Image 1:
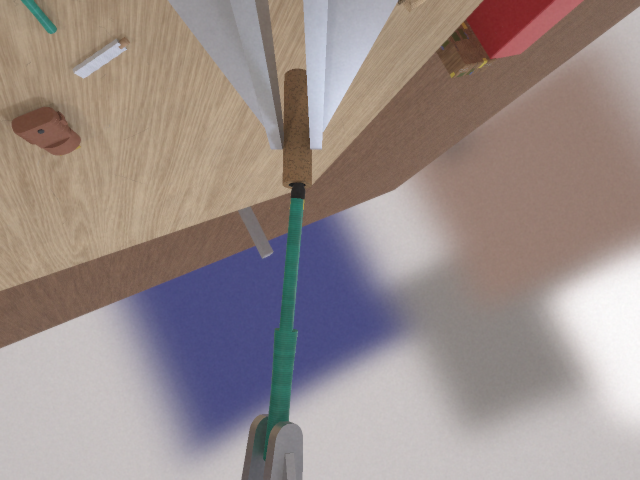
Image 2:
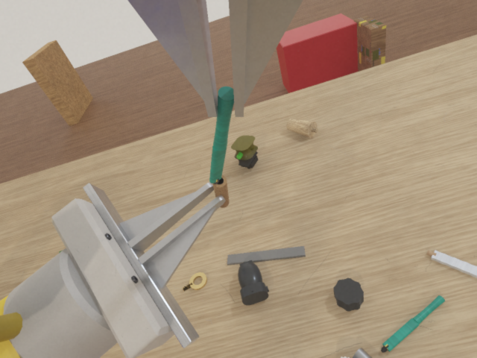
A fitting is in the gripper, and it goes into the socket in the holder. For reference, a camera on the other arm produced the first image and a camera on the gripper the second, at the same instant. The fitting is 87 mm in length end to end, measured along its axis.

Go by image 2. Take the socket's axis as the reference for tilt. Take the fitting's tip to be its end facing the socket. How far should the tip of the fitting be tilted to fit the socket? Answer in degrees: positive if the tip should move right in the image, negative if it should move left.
+8°

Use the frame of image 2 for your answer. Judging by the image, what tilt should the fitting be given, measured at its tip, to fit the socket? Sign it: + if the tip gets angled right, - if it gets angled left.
8°
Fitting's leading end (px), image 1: (299, 183)
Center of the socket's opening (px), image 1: (297, 185)
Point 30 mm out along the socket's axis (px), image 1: (296, 275)
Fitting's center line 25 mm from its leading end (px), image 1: (292, 260)
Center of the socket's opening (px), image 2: (219, 180)
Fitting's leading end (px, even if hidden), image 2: (215, 182)
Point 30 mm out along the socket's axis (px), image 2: (215, 158)
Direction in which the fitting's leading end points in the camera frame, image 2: [-0.13, 0.43, 0.89]
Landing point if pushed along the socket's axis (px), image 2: (215, 182)
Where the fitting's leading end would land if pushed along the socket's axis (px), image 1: (299, 182)
